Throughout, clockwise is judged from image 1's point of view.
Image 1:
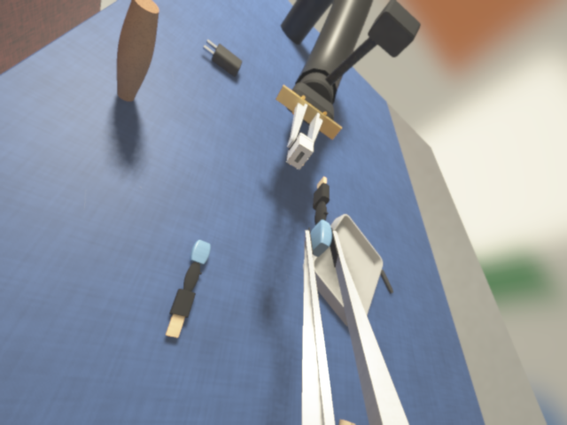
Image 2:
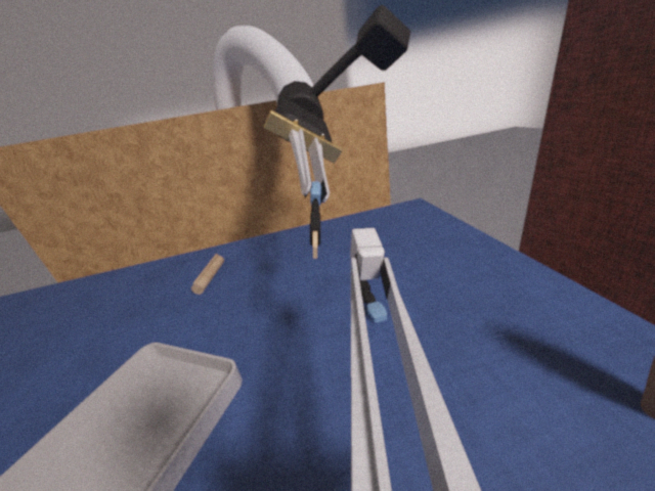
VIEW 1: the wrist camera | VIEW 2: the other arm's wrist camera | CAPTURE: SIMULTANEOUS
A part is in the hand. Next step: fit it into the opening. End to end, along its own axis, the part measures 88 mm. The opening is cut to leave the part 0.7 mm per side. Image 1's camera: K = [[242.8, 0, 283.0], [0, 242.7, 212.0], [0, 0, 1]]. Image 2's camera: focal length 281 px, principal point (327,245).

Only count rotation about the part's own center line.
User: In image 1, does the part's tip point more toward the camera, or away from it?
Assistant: Away
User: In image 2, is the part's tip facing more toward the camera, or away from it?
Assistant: Toward
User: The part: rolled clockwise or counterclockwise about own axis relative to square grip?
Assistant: Clockwise
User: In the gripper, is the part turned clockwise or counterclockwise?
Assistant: Clockwise
